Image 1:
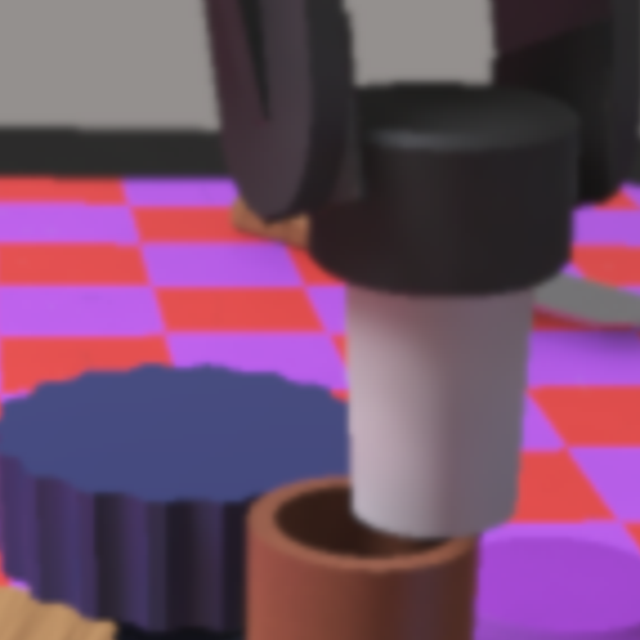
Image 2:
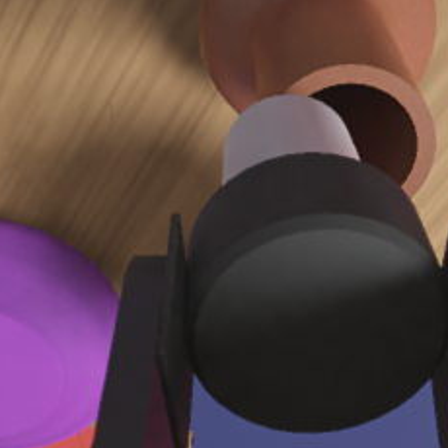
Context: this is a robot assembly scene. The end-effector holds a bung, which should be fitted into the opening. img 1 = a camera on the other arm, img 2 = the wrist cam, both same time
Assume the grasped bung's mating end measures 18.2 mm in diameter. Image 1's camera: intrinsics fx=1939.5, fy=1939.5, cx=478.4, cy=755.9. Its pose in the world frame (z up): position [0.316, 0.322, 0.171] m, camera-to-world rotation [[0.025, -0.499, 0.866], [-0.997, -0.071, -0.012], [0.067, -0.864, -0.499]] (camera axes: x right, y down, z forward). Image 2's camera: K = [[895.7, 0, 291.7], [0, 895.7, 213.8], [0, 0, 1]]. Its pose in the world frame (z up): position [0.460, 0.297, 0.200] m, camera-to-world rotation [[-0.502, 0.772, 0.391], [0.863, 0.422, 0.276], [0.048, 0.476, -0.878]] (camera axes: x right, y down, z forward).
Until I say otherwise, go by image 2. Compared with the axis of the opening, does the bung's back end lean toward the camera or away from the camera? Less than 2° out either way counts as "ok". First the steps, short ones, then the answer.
If it were straight, the bung would be seen about 25° from end-on
It's seen about 26° from end-on
Its back end leans 26 - 25 = 1° away from the camera, so its tip points toward the camera
Final answer: ok
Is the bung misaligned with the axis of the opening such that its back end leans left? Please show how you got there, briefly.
Tip at (287, 154)
30 mm back along its center line: (311, 281)
If it were straight, that would be at (300, 277)
The difference has a component of 9.4 px right
At about 9.83 px/mm, that's 9.4 / 9.83 = 1.0 mm
Its back end leans asin(1.0 / 30) = 2° that way, so its tip points left
Final answer: No
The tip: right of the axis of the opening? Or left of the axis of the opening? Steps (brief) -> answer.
Tip at (287, 154), opening at (347, 149)
Gap along the axis ≈ 0.5 mm
Pushed straight in, it lands at (287, 152)
Its miss has a component of 59.9 px left
Scale that way ≈ 7.61 px/mm
Offset = 59.9 / 7.61 = 7.9 mm
Final answer: Left
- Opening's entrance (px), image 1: (366, 520)
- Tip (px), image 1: (435, 504)
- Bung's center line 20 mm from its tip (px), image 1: (438, 312)
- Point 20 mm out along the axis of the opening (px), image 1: (374, 326)
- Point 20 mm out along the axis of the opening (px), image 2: (366, 223)
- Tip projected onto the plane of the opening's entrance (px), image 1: (435, 509)
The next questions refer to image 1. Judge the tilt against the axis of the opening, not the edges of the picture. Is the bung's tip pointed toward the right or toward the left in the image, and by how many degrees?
Toward the right, 2°
